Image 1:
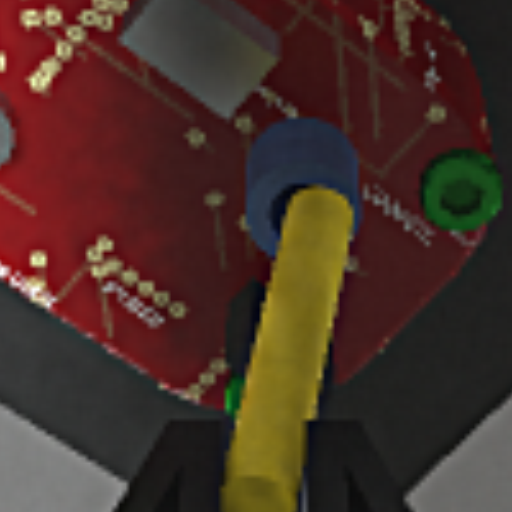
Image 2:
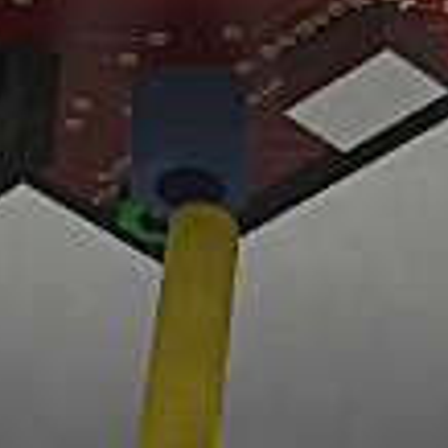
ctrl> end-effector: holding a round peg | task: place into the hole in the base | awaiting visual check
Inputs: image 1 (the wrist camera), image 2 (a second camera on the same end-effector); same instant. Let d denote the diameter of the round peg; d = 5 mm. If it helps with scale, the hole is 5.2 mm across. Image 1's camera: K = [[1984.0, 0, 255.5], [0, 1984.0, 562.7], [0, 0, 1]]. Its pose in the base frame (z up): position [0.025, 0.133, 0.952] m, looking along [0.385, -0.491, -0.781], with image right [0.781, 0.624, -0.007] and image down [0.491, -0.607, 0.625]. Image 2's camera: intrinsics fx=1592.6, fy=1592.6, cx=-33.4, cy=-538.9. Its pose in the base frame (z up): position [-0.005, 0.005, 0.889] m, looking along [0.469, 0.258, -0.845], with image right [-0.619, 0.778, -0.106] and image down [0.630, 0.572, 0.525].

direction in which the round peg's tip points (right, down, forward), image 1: [0.16, -0.72, 0.68]
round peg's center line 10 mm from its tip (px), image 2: x=188, y=352
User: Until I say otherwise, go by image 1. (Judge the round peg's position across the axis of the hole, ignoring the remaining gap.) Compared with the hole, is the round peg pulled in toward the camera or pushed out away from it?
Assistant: Pulled in
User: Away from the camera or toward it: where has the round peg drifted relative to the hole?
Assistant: Toward it
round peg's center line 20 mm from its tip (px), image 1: x=281, y=392
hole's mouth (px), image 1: x=303, y=213
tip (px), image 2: x=204, y=229
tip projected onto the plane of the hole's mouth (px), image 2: x=204, y=201
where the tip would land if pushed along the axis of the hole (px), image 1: x=319, y=200
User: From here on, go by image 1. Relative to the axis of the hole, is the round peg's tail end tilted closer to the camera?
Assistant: no
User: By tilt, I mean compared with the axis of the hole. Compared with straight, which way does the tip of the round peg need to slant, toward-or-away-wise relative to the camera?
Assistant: Away from the camera
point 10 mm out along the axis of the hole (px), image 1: x=304, y=281
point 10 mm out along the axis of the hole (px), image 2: x=191, y=325
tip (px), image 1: x=320, y=215
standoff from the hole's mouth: 0.22 cm
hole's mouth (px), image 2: x=190, y=189
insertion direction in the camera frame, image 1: [0.01, -0.62, 0.78]
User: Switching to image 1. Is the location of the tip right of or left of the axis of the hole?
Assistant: right
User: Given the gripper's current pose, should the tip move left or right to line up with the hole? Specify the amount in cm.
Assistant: 0.13 cm left
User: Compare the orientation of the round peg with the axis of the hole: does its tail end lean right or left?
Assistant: left
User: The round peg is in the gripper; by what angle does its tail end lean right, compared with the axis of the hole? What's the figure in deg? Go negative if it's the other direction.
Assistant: -9
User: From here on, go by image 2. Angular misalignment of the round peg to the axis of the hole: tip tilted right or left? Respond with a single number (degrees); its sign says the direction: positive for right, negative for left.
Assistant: 7
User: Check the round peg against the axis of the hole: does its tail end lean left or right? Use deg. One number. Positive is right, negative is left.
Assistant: -7
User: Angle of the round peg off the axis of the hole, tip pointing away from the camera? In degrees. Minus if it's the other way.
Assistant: 9
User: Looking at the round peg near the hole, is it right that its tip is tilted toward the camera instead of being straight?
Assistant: No
